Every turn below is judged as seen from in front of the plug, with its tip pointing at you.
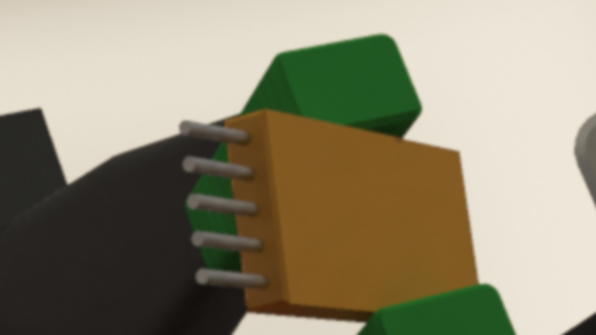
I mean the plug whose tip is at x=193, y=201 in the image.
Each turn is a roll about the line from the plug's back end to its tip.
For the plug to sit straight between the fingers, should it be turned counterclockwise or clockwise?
Counterclockwise
